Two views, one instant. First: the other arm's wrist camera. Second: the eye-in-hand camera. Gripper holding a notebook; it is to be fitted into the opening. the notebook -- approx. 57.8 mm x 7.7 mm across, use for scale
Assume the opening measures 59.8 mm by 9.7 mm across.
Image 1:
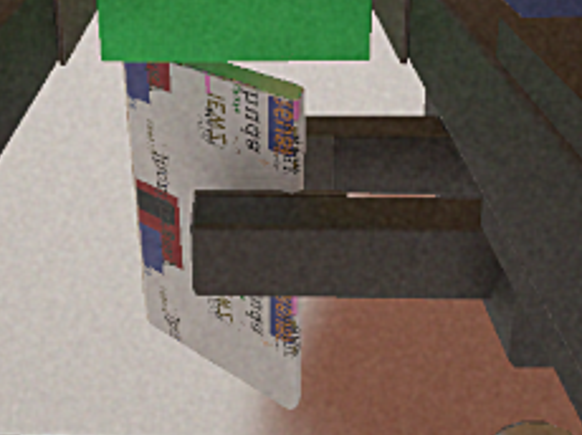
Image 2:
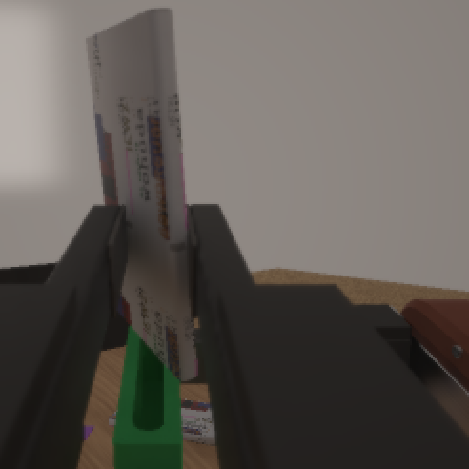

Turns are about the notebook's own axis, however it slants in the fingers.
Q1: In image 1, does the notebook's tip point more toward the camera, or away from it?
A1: Toward
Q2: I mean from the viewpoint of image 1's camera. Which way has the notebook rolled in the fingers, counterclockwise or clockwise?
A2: Clockwise
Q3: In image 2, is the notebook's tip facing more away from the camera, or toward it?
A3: Away
